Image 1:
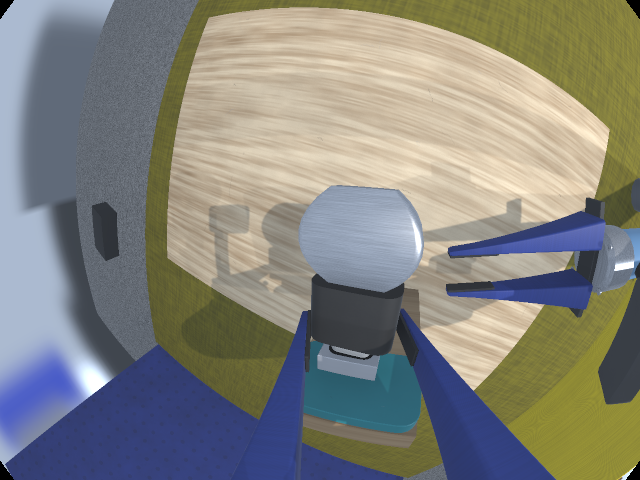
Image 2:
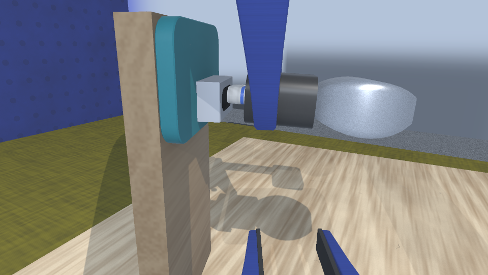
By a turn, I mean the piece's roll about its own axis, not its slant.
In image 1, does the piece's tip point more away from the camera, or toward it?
away
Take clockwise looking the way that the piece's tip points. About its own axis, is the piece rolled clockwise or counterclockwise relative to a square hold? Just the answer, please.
clockwise
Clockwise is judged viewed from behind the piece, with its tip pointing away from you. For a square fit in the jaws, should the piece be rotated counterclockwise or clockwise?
counterclockwise
